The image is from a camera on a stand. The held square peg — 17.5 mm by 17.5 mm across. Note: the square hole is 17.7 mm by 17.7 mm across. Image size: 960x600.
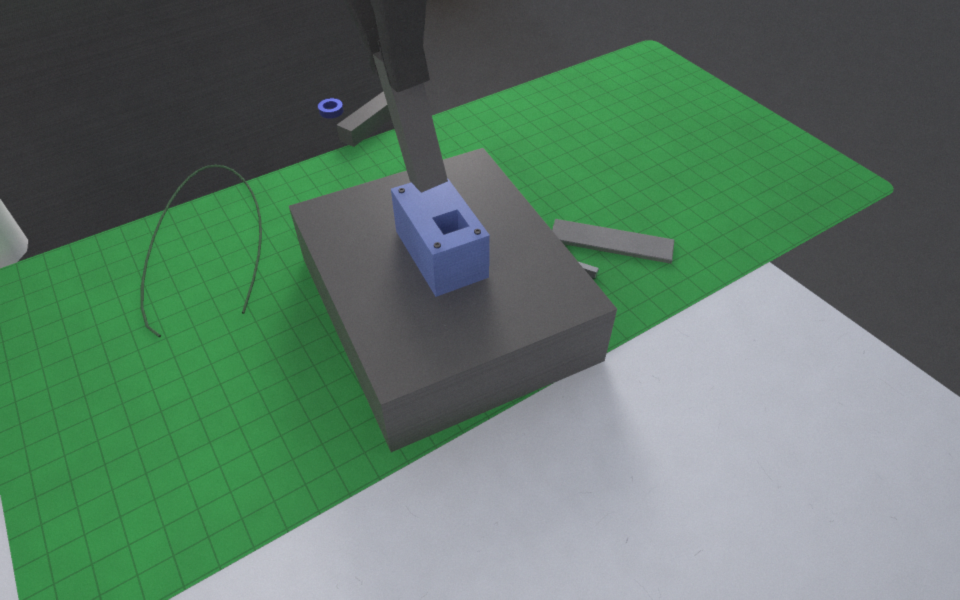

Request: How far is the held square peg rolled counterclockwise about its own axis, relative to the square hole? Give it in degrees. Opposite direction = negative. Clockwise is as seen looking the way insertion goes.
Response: 1
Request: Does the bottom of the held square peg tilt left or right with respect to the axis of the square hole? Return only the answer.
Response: right
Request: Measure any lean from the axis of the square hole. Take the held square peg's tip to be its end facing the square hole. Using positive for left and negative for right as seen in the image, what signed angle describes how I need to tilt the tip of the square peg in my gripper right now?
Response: 10°
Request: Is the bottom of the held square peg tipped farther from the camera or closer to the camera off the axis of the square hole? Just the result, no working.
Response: closer
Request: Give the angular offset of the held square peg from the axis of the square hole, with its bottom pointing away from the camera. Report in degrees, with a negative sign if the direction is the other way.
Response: -8
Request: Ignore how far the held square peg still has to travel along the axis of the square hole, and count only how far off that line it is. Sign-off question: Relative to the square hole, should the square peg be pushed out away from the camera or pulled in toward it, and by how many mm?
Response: In toward the camera, 2.2 mm
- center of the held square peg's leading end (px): x=428, y=181
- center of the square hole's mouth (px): x=450, y=221
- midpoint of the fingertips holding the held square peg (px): x=400, y=74
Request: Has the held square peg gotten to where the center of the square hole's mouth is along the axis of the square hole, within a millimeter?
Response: no
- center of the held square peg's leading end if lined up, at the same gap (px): x=448, y=182
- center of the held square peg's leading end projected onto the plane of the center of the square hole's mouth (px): x=431, y=220
